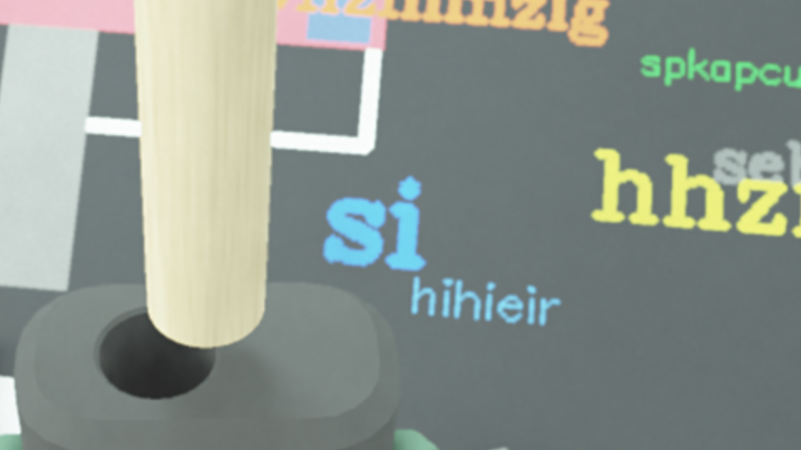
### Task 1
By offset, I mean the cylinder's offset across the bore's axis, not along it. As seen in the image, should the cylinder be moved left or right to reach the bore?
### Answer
Left
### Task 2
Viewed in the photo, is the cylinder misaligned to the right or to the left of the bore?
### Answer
Right
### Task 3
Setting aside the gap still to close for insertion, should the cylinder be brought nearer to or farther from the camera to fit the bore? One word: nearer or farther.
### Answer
farther
